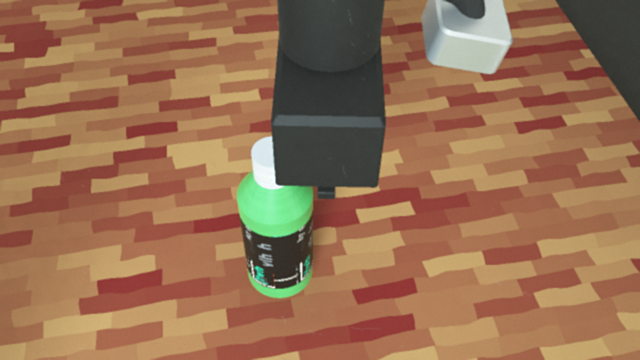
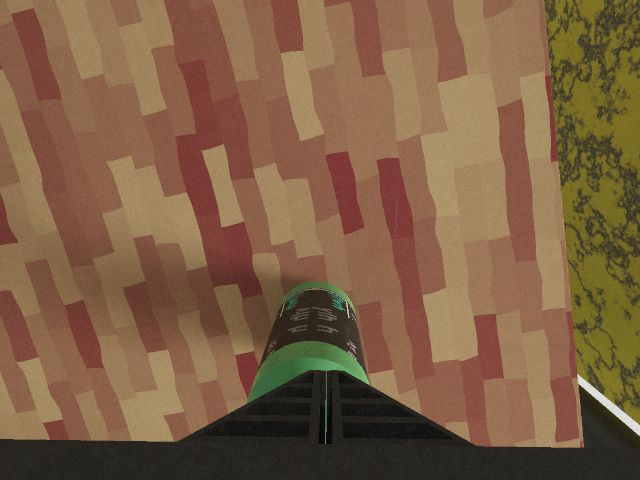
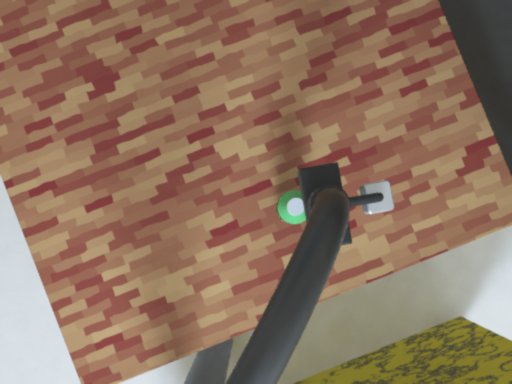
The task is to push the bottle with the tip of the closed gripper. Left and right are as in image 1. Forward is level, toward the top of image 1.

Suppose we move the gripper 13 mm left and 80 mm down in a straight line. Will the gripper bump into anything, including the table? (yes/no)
yes
